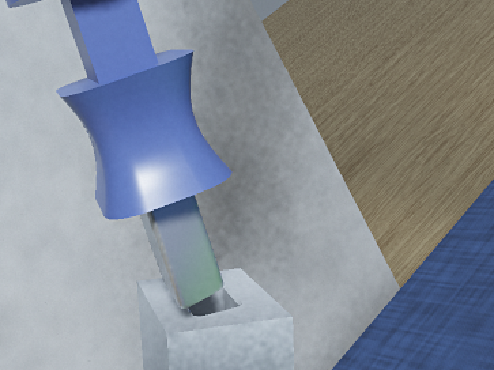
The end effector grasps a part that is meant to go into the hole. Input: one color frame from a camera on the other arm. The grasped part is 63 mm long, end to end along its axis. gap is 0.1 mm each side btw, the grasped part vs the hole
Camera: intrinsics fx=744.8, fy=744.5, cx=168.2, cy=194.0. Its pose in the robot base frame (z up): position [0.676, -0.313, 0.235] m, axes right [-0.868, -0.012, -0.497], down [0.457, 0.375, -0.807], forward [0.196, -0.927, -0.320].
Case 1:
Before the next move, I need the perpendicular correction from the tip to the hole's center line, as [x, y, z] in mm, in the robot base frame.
[-1.1, -5.5, -1.7]

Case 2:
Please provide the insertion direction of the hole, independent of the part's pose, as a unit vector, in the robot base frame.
[0.43, 0.18, -0.88]

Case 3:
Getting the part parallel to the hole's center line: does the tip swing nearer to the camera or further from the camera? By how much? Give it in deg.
4 deg nearer

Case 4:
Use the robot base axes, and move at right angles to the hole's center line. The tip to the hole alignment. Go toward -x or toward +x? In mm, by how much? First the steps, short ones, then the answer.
Move to the right ≈ 1.7 mm, along [-0.90, 0.00, -0.44]
Move further from the camera ≈ 5.5 mm, along [0.08, -0.98, -0.17]
x: 1.7 × -0.9 + 5.5 × 0.08 = -1.1 mm
So: 1.1 mm -x

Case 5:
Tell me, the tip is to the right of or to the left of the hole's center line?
left

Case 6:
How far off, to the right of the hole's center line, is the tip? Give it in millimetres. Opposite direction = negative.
-1.7

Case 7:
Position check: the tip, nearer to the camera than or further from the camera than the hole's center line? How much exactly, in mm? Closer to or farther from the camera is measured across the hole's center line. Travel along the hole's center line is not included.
5.5 mm nearer

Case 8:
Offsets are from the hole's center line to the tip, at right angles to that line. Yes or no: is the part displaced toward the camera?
Yes

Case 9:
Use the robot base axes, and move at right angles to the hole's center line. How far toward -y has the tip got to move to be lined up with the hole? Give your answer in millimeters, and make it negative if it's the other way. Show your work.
Move to the right ≈ 1.7 mm, along [-0.90, 0.00, -0.44]
Move further from the camera ≈ 5.5 mm, along [0.08, -0.98, -0.17]
y: 1.7 × 0.0 + 5.5 × -0.98 = -5.4 mm
So: 5.4

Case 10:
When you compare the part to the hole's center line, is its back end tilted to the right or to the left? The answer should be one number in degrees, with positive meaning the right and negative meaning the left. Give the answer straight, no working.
-15

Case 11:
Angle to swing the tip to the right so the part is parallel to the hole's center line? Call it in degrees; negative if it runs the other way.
-15
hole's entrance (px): (207, 297)
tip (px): (194, 285)
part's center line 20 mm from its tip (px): (143, 139)
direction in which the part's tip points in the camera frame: [0.31, 0.92, 0.24]
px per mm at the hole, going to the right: 7.4
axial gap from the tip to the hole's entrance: 3.5 mm
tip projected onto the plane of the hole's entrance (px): (195, 312)
